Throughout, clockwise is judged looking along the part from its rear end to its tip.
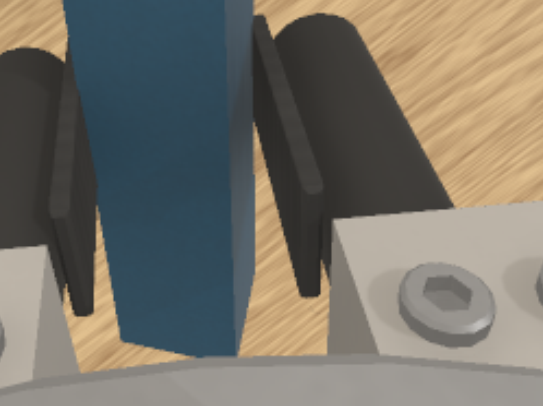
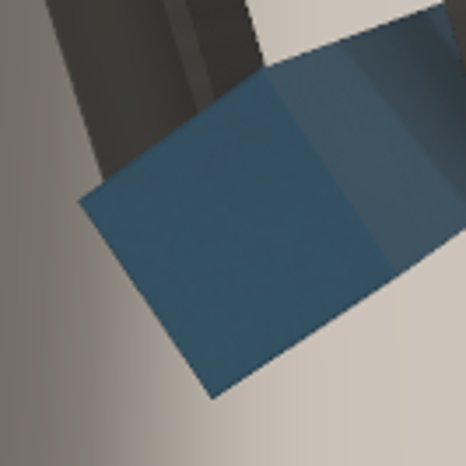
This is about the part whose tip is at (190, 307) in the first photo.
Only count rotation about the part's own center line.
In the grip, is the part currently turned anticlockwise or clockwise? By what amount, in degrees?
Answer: Clockwise, 18°
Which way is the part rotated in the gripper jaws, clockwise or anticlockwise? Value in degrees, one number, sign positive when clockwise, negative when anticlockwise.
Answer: 18
